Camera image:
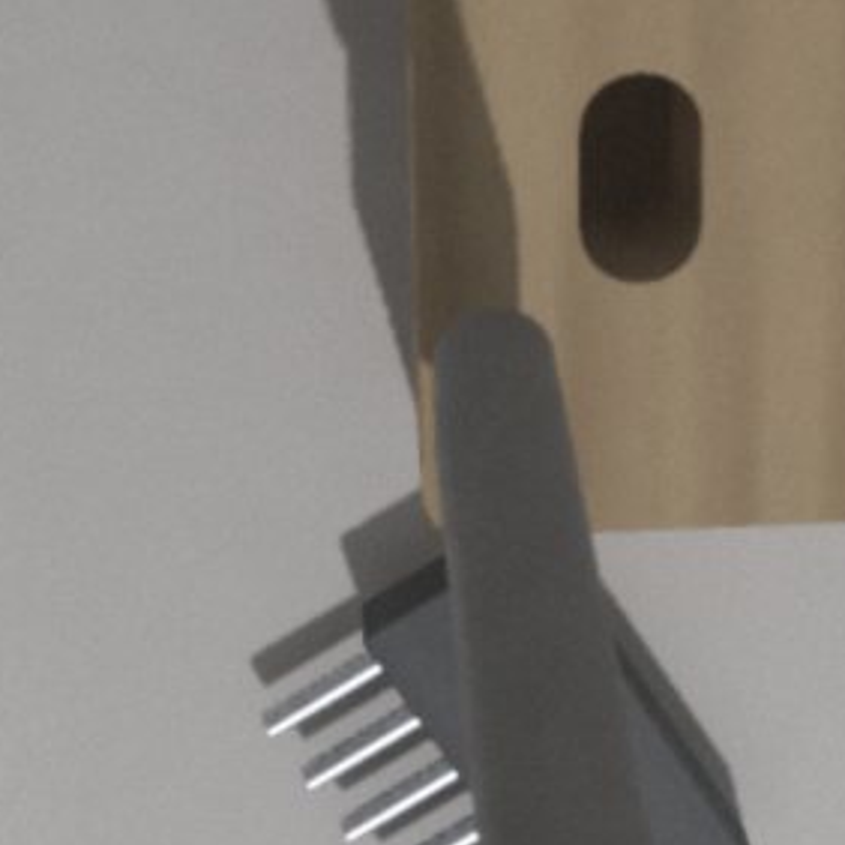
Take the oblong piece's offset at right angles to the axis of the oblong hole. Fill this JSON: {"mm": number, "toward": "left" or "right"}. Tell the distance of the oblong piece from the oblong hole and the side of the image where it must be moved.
{"mm": 12.3, "toward": "right"}

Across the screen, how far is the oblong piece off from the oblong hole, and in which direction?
12.3 mm to the left

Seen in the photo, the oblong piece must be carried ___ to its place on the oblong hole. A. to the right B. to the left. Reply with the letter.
A

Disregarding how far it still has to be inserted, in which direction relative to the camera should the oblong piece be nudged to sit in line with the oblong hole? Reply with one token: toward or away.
toward

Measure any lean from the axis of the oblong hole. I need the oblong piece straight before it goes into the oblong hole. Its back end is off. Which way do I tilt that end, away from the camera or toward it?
Toward the camera.
